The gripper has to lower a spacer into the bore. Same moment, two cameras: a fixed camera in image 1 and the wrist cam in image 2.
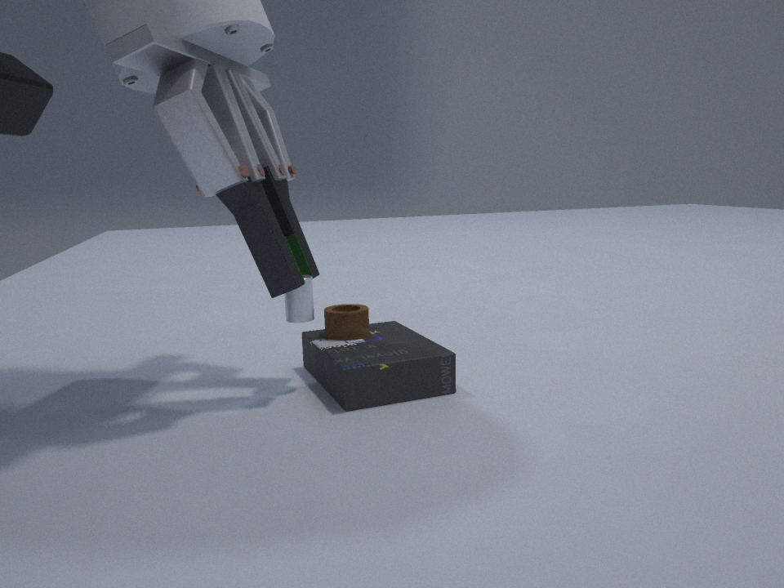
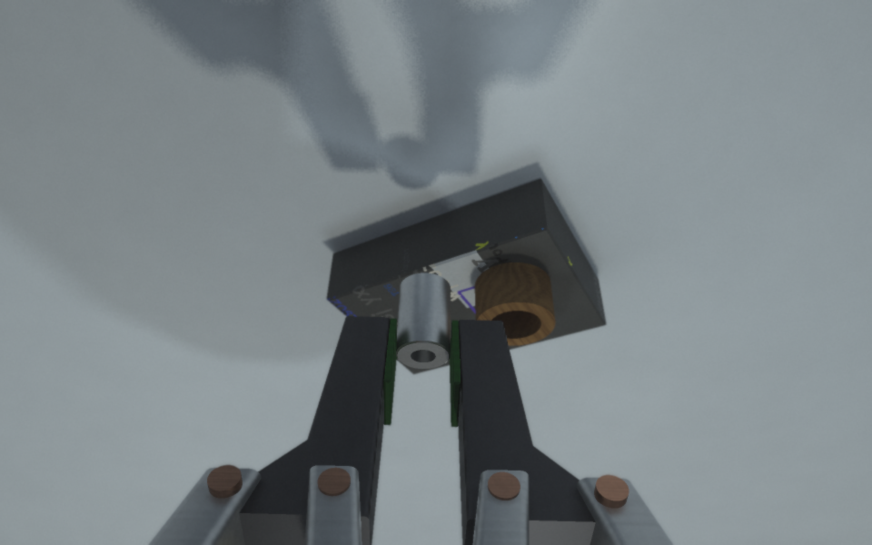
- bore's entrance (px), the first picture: (346, 308)
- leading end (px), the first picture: (300, 319)
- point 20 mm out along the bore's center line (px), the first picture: (344, 260)
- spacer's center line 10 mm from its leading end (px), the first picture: (298, 294)
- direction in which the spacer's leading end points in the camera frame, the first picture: [0.03, 0.98, 0.19]
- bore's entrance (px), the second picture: (515, 325)
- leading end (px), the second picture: (425, 288)
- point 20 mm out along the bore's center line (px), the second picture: (521, 403)
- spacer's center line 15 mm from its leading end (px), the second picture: (423, 348)
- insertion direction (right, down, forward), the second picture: [0.01, -0.79, 0.61]
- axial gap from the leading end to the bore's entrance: 0.2 mm
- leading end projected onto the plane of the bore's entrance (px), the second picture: (425, 287)
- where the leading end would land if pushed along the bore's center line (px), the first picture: (300, 320)
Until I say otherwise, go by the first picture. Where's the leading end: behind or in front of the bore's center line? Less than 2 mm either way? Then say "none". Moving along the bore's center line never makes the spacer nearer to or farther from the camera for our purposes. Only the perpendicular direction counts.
in front
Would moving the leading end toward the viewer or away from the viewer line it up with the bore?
away
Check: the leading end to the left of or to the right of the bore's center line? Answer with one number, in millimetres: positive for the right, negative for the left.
-18.5
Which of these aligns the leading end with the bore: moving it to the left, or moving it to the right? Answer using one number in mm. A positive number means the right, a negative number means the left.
18.5
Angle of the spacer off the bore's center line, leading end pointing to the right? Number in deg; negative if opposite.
0
